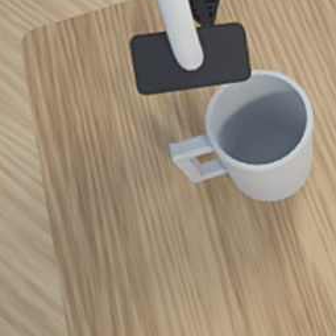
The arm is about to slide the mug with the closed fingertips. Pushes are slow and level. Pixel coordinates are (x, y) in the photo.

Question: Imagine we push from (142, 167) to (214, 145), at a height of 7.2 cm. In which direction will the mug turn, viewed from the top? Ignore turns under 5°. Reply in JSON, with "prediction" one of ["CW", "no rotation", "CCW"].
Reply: {"prediction": "no rotation"}

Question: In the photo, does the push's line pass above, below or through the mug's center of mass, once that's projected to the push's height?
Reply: Through it

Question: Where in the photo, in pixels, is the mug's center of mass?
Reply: (257, 146)

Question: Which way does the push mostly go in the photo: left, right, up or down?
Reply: right
